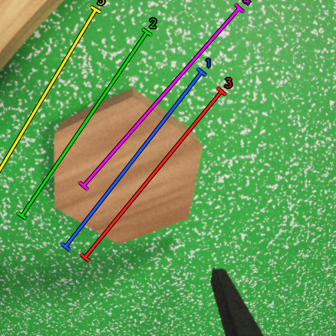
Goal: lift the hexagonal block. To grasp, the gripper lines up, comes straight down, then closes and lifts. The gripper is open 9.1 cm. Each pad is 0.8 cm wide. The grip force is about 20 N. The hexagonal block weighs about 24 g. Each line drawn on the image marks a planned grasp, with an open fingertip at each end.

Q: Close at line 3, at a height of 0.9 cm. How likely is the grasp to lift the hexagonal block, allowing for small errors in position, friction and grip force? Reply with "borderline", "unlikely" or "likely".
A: likely
